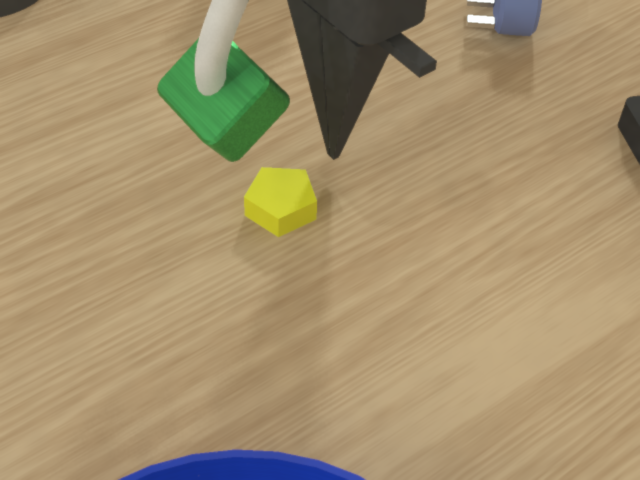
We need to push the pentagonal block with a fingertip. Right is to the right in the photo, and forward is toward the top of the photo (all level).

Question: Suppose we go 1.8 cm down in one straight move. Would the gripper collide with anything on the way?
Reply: Yes.
